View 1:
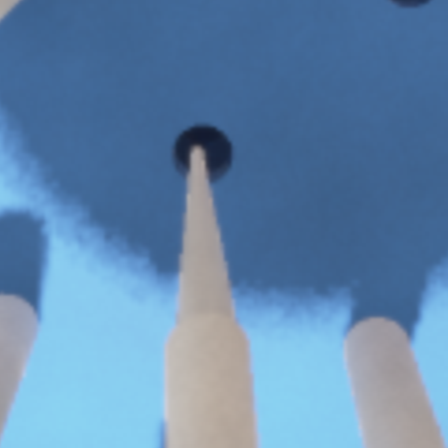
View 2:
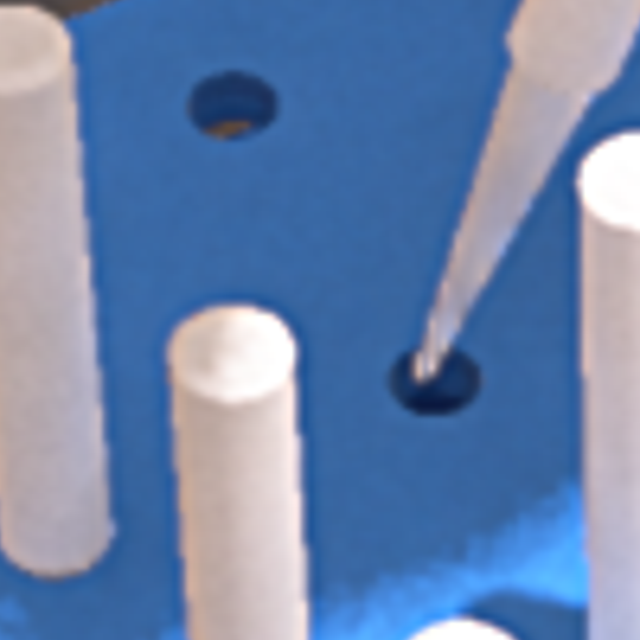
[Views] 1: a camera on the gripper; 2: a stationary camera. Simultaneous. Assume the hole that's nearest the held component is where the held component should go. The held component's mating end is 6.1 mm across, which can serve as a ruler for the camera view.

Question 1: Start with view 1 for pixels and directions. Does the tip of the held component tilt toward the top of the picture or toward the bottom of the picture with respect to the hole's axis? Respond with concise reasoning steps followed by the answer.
Tip at (197, 151)
30 mm back along its center line: (205, 308)
If it were straight, that would be at (191, 223)
The difference has a component of 88.9 px toward the bottom of the picture
At about 10.34 px/mm, that's 88.9 / 10.34 = 8.6 mm
Its back end leans asin(8.6 / 30) = 17° that way, so its tip points toward the top of the picture
Final answer: Up
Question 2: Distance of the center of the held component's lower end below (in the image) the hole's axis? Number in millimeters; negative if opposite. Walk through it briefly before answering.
Tip at (197, 151), hole at (202, 154)
Gap along the axis ≈ 1.3 mm
Pushed straight in, it lands at (197, 148)
Its miss has a component of 5.9 px toward the top of the picture
Scale that way ≈ 8.73 px/mm
Offset = 5.9 / 8.73 = 0.7 mm
Final answer: -0.7
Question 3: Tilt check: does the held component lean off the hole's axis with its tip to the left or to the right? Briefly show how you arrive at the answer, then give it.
Tip at (197, 151)
30 mm back along its center line: (205, 308)
If it were straight, that would be at (191, 223)
The difference has a component of 13.2 px to the right
At about 10.79 px/mm, that's 13.2 / 10.79 = 1.2 mm
Its back end leans asin(1.2 / 30) = 2° that way, so its tip points to the left
Final answer: Left
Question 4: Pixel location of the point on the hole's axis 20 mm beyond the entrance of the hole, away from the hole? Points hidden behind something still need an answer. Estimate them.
(200, 199)
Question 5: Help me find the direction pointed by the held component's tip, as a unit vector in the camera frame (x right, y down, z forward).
[-0.04, -0.49, 0.87]
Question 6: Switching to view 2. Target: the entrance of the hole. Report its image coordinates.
(434, 380)
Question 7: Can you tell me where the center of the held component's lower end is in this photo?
(422, 373)
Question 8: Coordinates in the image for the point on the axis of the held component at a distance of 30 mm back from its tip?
(539, 108)
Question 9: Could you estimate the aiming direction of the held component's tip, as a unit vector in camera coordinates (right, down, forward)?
[-0.37, 0.55, 0.75]
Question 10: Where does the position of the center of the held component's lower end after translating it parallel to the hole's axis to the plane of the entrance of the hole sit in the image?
(423, 385)
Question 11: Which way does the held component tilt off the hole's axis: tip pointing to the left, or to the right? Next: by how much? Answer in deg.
Left, 17 degrees
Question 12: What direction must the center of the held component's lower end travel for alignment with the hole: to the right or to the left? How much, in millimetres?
Right, 0.8 mm
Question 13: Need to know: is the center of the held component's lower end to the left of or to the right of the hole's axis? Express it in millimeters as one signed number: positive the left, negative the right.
0.8
